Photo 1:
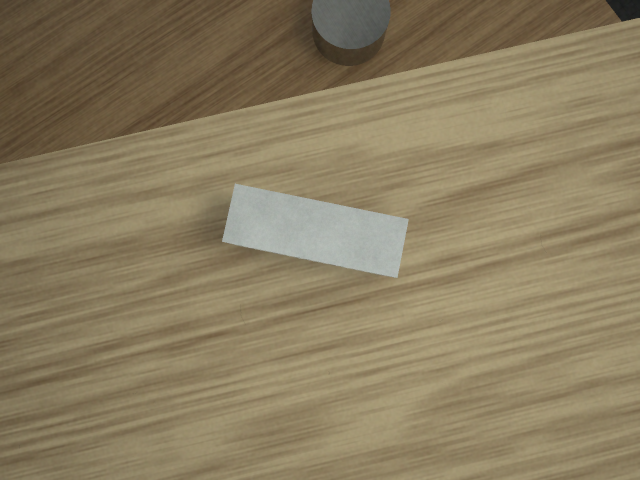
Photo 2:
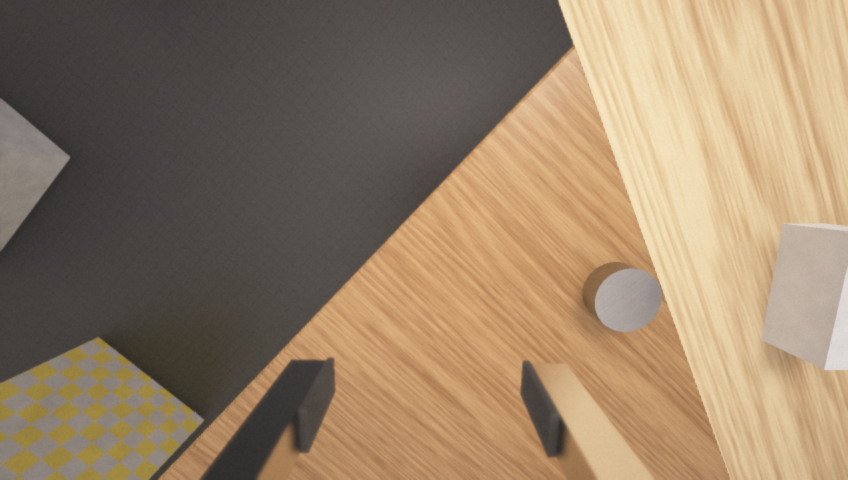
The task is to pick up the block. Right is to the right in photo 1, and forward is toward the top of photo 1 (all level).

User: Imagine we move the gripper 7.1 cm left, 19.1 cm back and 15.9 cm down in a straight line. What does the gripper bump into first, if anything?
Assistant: Nothing
